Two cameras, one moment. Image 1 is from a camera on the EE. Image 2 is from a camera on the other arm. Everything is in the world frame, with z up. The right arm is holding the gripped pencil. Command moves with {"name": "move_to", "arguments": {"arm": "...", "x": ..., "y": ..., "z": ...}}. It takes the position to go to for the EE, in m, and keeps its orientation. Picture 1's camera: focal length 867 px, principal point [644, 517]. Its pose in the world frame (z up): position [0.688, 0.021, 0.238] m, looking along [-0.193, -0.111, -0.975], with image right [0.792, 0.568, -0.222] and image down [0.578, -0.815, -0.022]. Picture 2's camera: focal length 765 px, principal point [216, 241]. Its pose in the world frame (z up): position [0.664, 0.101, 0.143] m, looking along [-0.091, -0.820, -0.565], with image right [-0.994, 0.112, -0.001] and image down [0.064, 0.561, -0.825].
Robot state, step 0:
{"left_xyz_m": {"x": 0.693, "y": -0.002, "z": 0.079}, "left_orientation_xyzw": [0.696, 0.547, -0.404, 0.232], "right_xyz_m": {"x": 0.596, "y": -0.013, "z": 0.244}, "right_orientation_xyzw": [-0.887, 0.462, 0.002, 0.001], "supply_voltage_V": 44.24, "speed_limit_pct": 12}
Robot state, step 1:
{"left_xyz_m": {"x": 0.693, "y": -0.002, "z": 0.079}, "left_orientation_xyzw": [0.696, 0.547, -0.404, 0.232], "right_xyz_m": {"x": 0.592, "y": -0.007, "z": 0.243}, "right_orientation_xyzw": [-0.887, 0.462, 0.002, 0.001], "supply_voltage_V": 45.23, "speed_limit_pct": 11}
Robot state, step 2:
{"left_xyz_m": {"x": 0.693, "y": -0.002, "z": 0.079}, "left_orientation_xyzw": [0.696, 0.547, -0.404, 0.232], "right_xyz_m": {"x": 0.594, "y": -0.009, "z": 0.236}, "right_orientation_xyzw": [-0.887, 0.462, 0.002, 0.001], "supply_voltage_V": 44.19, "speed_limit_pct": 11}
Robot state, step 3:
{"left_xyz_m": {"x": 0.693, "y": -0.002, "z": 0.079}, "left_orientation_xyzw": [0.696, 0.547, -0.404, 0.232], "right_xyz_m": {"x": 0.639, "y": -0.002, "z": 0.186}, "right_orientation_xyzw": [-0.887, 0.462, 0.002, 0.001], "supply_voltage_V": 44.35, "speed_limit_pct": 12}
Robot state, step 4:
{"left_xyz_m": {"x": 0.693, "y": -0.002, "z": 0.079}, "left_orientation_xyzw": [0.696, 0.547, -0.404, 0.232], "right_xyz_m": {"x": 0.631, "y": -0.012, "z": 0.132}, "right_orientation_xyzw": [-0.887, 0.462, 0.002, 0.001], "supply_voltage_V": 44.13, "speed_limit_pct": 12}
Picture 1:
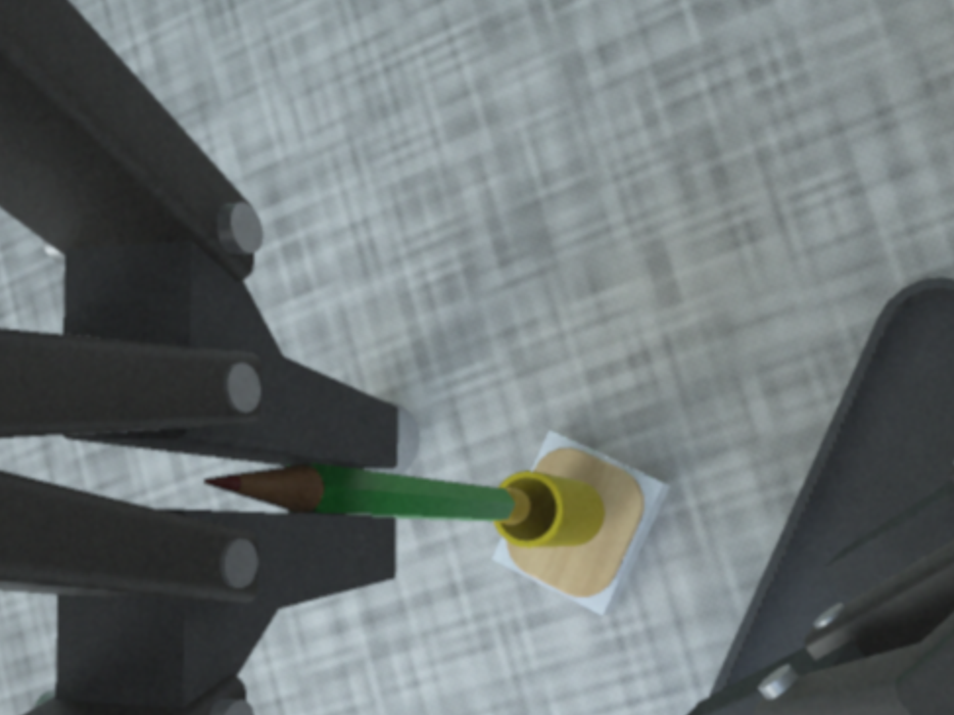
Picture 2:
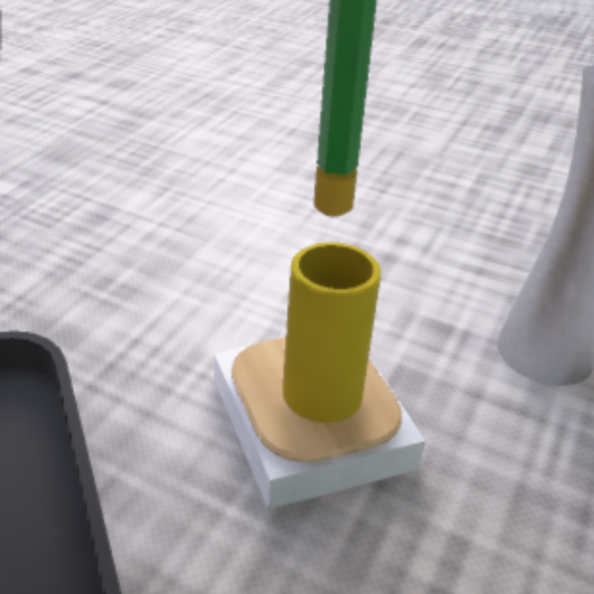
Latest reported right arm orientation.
[-0.887, 0.462, 0.002, 0.001]
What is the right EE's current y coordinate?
-0.012
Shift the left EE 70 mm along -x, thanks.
{"name": "move_to", "arguments": {"arm": "left", "x": 0.623, "y": -0.002, "z": 0.079}}
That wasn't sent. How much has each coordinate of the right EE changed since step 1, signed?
{"x": 0.039, "y": -0.005, "z": -0.111}
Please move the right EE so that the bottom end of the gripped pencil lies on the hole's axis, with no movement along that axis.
{"name": "move_to", "arguments": {"arm": "right", "x": 0.629, "y": -0.014, "z": 0.132}}
